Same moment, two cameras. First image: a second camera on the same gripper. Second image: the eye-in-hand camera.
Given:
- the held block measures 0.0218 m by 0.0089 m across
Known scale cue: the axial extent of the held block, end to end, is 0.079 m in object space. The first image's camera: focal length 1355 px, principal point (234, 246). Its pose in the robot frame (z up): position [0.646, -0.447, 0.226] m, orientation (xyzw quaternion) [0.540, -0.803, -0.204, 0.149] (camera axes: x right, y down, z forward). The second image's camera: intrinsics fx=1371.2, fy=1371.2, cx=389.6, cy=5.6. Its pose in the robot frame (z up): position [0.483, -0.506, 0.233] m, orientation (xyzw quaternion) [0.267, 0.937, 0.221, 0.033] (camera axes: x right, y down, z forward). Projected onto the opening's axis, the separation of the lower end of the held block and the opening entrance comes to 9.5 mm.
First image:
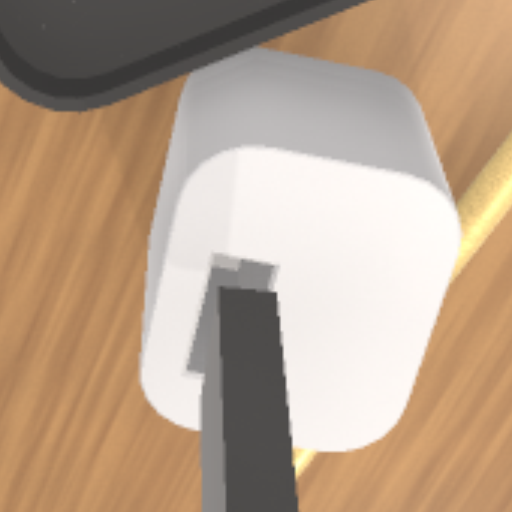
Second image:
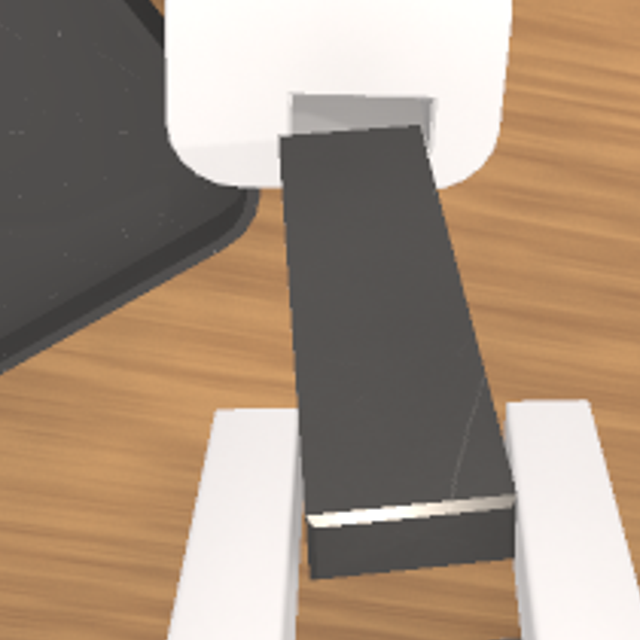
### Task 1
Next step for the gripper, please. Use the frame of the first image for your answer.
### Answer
Tilt the held block's tail end 3 degrees to the near side, pivoting on its tip. Twist it 5 degrees clockwise, as seen from its tail end. Move the held block 1.2 mm left and 1.9 mm to the far side. Then push it straight in.

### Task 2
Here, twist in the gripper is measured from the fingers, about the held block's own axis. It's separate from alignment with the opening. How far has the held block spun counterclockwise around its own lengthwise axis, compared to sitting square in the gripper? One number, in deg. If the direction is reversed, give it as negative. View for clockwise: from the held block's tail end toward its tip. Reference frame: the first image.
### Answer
0
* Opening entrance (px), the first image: (229, 321)
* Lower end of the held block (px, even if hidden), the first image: (237, 344)
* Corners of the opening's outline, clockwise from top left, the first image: (214, 256), (274, 267), (242, 383), (185, 373)
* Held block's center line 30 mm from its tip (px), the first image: (244, 477)
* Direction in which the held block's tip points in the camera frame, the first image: [-0.03, -0.54, 0.84]
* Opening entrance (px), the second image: (361, 125)
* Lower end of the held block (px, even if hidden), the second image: (350, 152)
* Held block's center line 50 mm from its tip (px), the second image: (384, 362)
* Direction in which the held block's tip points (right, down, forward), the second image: [-0.11, -0.41, 0.90]
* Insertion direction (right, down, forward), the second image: [-0.06, -0.43, 0.90]
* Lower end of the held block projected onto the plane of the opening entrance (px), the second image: (348, 121)
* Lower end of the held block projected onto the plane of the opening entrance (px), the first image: (236, 311)
